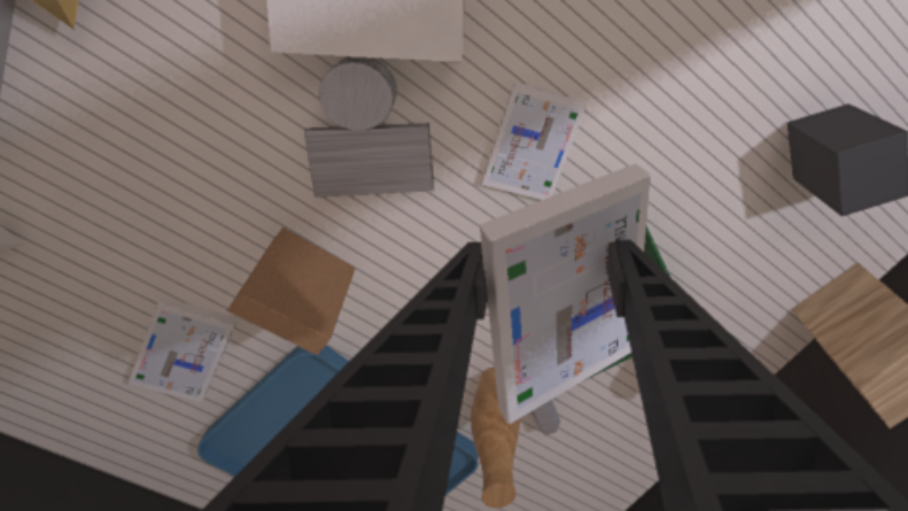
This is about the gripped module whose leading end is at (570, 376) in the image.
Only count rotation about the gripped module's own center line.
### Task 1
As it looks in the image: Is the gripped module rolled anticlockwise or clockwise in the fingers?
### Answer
Anticlockwise
